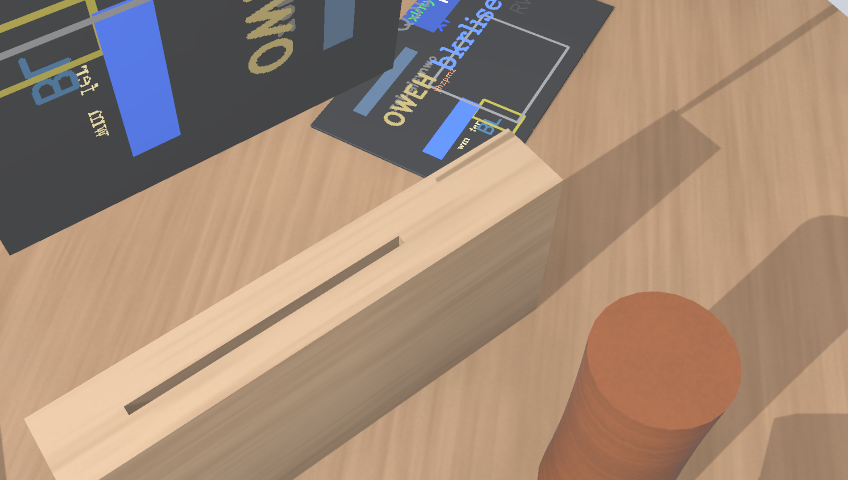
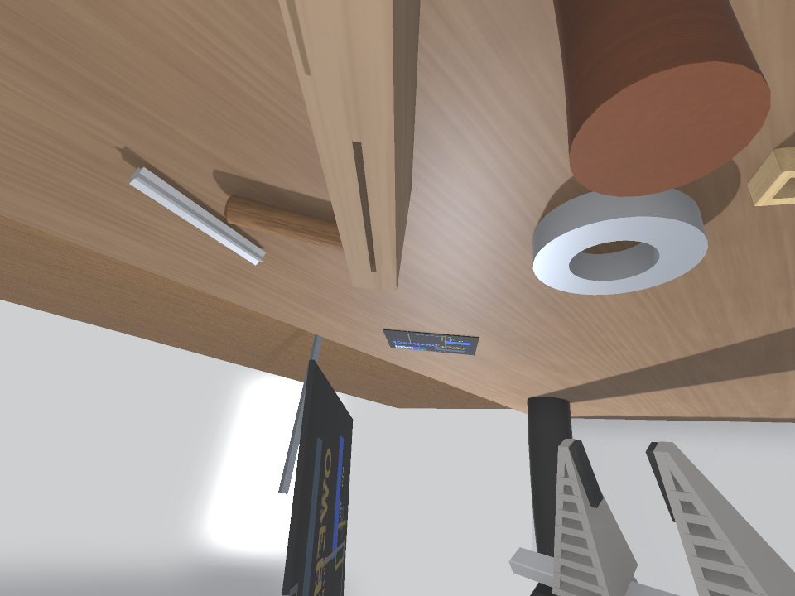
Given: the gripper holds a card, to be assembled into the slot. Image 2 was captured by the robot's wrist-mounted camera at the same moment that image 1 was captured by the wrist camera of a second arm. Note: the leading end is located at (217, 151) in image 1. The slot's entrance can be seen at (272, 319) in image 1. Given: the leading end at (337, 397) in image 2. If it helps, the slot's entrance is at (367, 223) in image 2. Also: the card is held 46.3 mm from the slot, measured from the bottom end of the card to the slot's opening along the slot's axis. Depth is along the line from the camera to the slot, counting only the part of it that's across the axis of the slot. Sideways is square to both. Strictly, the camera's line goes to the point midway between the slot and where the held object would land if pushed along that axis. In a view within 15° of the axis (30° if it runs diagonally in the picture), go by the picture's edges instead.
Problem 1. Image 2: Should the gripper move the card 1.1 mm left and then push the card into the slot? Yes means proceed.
No. Swing the card's tail end 7° left and 5° farther from the camera, pivoting on its leading end. Then make that move, and guide it straight in.
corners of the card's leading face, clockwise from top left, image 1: (18, 245), (380, 68), (384, 73), (22, 250)
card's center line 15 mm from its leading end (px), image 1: (206, 72)
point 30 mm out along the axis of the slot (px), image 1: (240, 218)
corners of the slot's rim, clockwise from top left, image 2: (352, 143), (361, 143), (376, 271), (370, 270)
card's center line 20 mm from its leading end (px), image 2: (329, 502)
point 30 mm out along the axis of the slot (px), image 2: (346, 327)
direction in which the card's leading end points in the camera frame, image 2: [0.00, -0.89, 0.46]
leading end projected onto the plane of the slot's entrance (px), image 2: (371, 224)
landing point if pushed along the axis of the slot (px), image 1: (273, 325)
